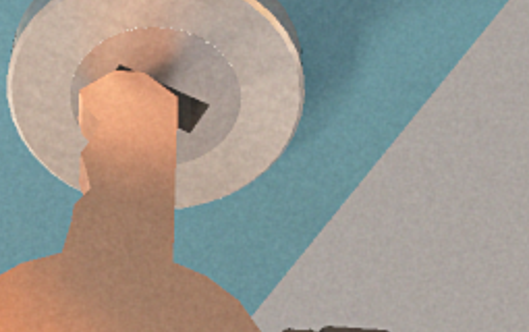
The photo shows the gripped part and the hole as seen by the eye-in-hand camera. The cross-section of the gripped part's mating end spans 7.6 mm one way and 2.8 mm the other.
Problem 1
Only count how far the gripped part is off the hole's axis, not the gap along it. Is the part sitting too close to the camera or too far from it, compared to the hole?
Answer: Too close
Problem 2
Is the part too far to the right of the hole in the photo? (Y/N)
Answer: N
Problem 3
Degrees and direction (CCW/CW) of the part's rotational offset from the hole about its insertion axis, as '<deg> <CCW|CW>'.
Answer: 23.9 CCW
